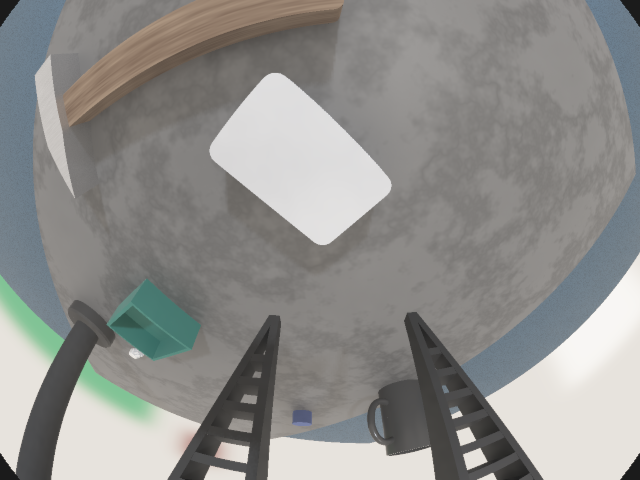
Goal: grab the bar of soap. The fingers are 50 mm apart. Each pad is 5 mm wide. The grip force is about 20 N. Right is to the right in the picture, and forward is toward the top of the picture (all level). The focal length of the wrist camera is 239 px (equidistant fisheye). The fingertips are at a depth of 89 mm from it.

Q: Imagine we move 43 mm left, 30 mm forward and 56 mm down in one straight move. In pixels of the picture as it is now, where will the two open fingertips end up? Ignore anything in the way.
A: [212, 195] and [303, 192]

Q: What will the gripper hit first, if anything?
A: The bar of soap
